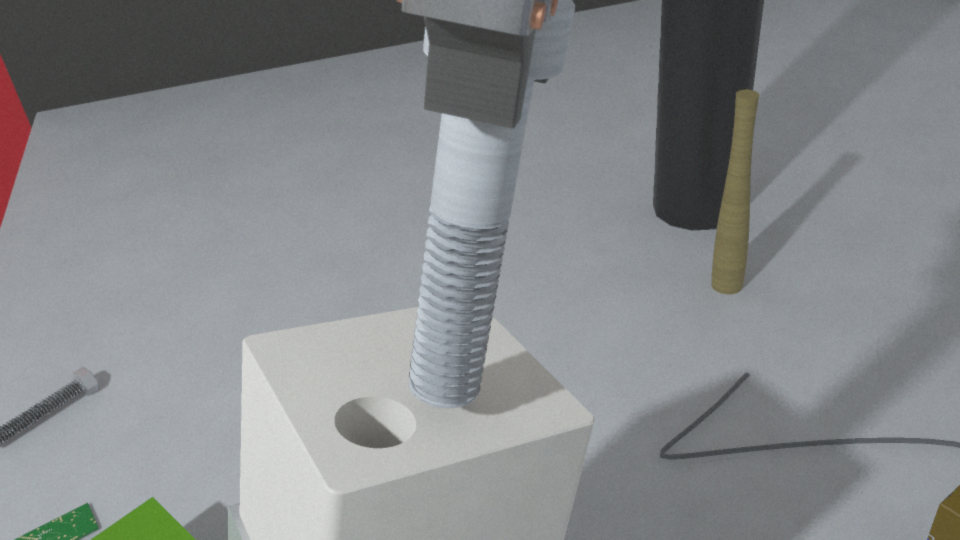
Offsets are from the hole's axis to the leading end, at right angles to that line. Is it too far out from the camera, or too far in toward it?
Too far out from the camera, 8.0 mm.

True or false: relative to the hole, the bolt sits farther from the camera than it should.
True

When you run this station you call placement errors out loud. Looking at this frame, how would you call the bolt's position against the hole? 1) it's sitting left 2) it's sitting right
2

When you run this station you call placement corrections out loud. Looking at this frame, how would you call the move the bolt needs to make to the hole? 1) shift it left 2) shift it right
1
